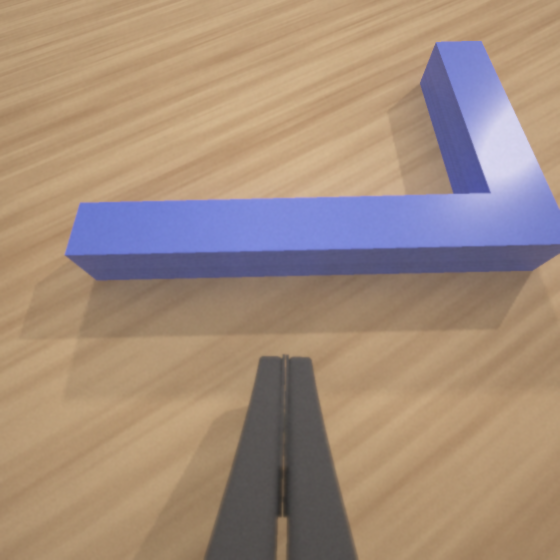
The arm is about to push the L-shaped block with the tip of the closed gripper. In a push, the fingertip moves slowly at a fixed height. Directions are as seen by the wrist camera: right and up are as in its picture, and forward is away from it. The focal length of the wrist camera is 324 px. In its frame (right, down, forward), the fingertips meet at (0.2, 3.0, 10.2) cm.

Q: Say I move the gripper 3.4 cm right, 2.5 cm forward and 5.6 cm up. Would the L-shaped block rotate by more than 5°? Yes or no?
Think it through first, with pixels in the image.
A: The push goes from (285, 374) to (371, 214).
In the image, it goes mostly up.
The center of mass is at (376, 194). Projected to the push's height, it's at (374, 198).
The push's line passes through the center of mass.
Pushing up, through the center of mass, slides it with almost no turn.
Answer: No
